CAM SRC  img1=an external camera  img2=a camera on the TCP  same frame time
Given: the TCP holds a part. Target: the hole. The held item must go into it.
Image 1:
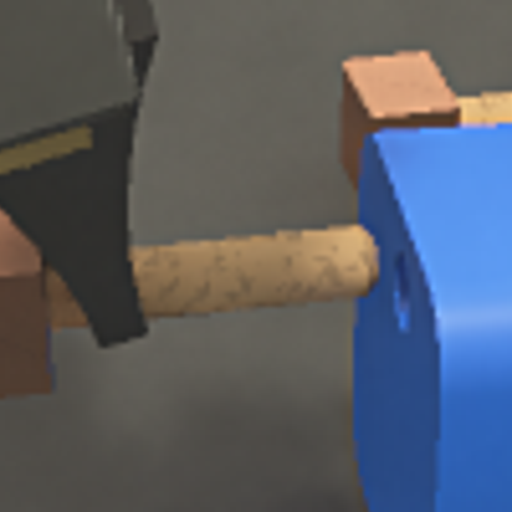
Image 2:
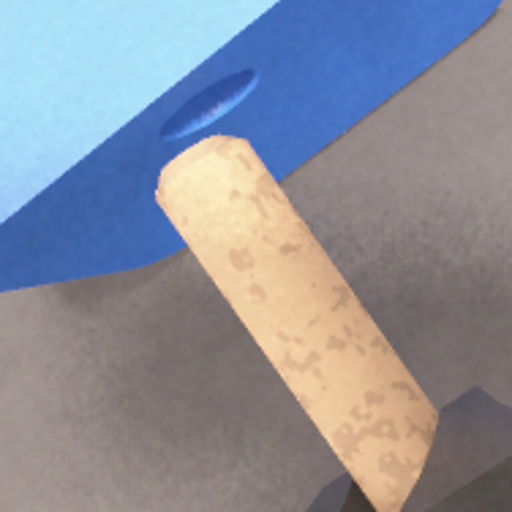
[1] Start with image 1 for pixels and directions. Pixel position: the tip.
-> (374, 260)

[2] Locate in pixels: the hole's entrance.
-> (402, 291)

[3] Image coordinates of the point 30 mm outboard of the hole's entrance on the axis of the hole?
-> (194, 306)

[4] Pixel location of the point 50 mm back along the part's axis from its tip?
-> (27, 296)

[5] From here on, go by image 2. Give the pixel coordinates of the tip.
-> (191, 155)

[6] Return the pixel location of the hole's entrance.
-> (210, 105)

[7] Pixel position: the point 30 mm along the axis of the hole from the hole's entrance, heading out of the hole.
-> (388, 356)

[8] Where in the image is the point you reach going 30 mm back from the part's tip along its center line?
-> (371, 411)

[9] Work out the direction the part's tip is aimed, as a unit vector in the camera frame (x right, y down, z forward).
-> [-0.56, -0.82, -0.08]

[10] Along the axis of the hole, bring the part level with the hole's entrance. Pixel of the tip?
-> (169, 124)

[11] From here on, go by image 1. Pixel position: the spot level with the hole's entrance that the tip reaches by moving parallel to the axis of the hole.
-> (398, 258)

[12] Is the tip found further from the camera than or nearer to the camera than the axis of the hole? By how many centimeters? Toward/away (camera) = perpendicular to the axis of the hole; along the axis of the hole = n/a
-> further, 0.10 cm

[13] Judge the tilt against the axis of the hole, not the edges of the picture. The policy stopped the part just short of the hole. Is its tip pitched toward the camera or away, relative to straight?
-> Its tip is pitched toward the camera.

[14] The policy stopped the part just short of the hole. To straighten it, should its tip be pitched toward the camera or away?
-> Its tip should be pitched away from the camera.

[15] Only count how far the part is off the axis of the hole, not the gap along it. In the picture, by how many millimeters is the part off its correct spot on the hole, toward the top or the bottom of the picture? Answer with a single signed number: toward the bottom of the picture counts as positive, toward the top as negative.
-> -4.7 mm

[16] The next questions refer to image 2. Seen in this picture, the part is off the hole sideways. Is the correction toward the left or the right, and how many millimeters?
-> Toward the right, 4.3 mm

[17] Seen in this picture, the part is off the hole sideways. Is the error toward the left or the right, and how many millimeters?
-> Toward the left, 4.3 mm

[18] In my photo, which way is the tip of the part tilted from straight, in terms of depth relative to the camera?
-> Toward the camera

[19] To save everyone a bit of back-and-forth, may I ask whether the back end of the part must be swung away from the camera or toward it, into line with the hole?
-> Toward
